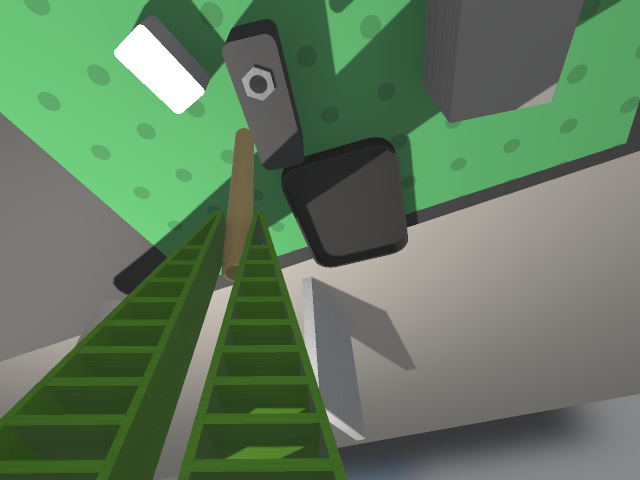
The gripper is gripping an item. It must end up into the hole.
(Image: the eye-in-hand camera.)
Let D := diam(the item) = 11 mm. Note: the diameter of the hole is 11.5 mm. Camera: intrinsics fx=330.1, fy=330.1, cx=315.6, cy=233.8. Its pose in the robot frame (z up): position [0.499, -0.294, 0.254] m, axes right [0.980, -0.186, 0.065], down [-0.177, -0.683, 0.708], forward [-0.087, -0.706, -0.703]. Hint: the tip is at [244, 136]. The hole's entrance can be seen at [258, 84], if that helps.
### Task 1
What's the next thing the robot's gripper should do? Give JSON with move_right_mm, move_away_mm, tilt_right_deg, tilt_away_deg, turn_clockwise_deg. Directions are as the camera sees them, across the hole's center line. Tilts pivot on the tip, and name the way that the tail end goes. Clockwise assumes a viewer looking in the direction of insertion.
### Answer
{"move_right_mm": 3.0, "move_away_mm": -18.7, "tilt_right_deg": -3, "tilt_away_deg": 2, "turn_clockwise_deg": 0}

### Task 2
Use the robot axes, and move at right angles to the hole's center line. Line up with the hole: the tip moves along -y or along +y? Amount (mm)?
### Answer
+y, 15 mm

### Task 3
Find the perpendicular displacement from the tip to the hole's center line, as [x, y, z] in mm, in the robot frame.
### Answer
[11.2, 15.2, 0.0]

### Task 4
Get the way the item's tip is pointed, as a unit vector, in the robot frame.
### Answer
[-0.07, -0.01, -1.00]
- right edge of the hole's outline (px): [267, 86]
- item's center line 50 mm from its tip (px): [241, 185]
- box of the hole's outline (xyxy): [249, 75, 267, 93]
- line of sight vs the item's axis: 27.2 degrees
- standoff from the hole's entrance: 35 mm
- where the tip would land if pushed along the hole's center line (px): [249, 110]
